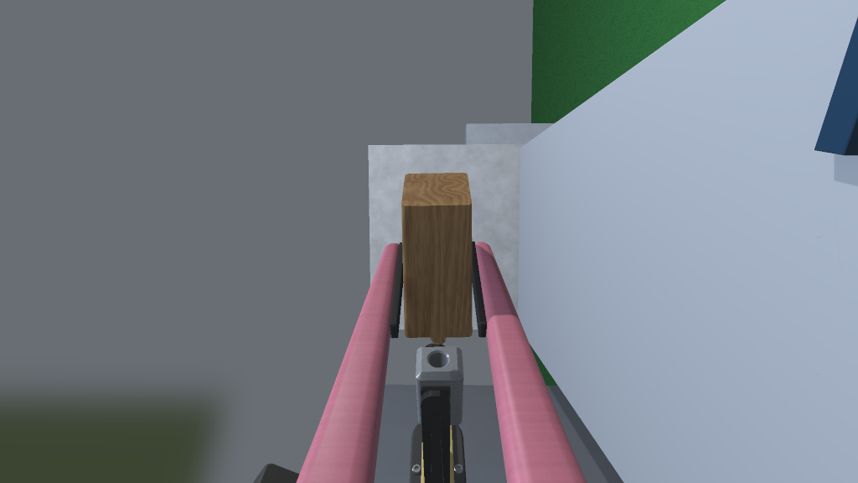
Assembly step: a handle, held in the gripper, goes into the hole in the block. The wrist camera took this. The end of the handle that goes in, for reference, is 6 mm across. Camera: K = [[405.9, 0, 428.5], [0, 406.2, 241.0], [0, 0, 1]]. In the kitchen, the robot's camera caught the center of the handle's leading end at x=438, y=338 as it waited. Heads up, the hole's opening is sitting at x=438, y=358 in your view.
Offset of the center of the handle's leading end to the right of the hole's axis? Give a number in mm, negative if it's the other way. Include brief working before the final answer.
Leading end at x=438, y=338, hole at x=438, y=358
Gap along the axis ≈ 10.7 mm
Pushed straight in, it lands at x=438, y=358
Its miss has a component of 0.3 px to the right
Scale that way ≈ 2.63 px/mm
Offset = 0.3 / 2.63 = 0.1 mm
Answer: 0.1
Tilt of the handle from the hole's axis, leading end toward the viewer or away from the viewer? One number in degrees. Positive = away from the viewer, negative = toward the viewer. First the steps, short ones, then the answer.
Leading end at x=438, y=338
50 mm back along its center line: x=436, y=225
If it were straight, that would be at x=436, y=218
The difference has a component of 6.0 px toward the viewer
At about 1.66 px/mm, that's 6.0 / 1.66 = 3.6 mm
Its tail end leans asin(3.6 / 50) = 4° that way, so its leading end points away from the viewer
Answer: 4
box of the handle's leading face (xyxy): [430, 332, 446, 344]
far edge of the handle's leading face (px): x=438, y=332
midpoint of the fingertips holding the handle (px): x=437, y=247
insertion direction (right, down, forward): [0.02, 0.85, 0.53]
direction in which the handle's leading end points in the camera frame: [0.02, 0.81, 0.59]
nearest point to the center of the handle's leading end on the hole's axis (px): x=438, y=338
